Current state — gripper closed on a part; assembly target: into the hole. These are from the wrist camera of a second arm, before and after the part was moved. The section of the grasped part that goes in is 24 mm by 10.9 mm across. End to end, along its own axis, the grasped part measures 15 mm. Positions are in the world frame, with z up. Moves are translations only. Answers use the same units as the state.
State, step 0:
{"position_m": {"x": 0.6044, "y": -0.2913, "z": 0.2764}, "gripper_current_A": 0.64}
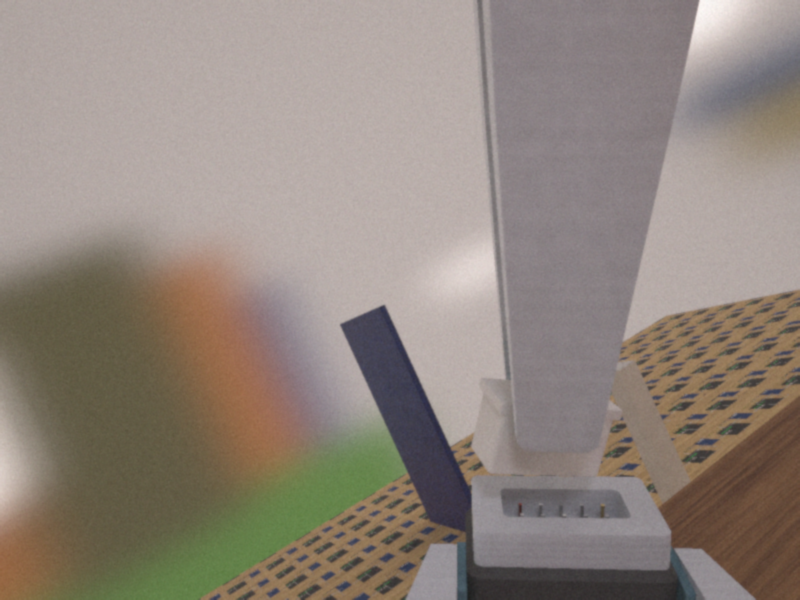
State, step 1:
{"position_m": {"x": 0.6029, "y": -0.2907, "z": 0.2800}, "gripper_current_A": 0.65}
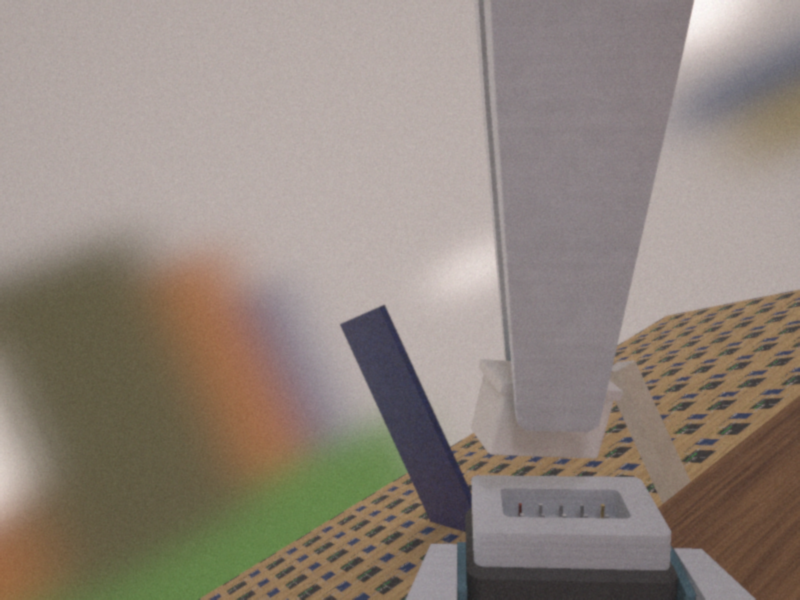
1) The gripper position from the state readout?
{"x": 0.6029, "y": -0.2907, "z": 0.2800}
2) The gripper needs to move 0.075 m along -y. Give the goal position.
{"x": 0.6029, "y": -0.3657, "z": 0.2800}
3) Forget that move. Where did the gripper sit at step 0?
{"x": 0.6044, "y": -0.2913, "z": 0.2764}
